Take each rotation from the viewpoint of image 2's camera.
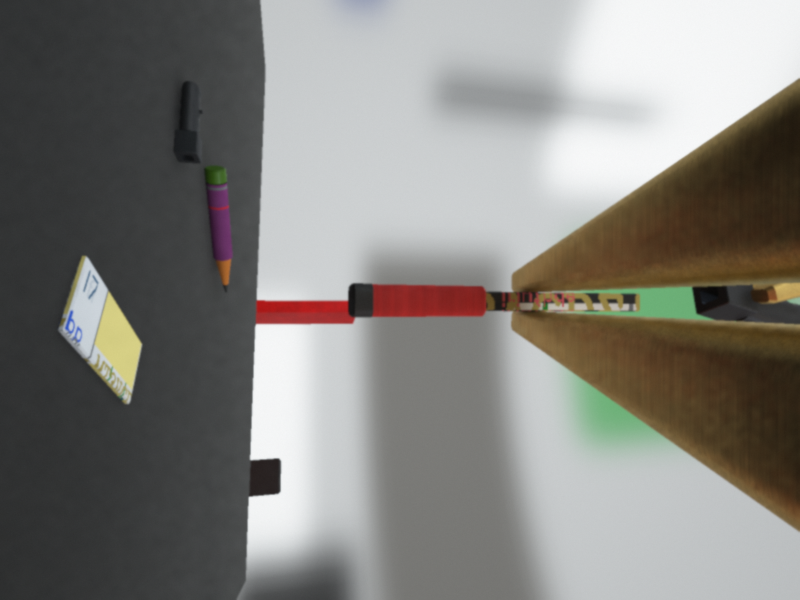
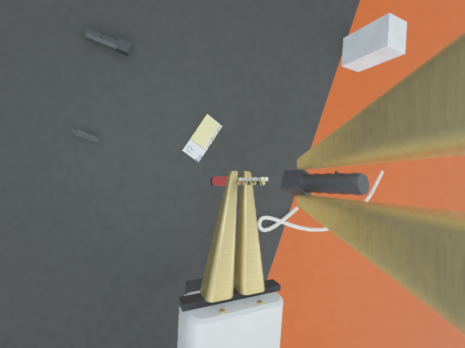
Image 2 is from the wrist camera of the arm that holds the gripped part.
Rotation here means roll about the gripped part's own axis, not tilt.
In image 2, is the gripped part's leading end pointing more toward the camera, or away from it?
Away
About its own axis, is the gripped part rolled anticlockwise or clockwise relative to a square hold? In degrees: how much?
22 deg clockwise
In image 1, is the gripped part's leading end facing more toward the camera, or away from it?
Toward
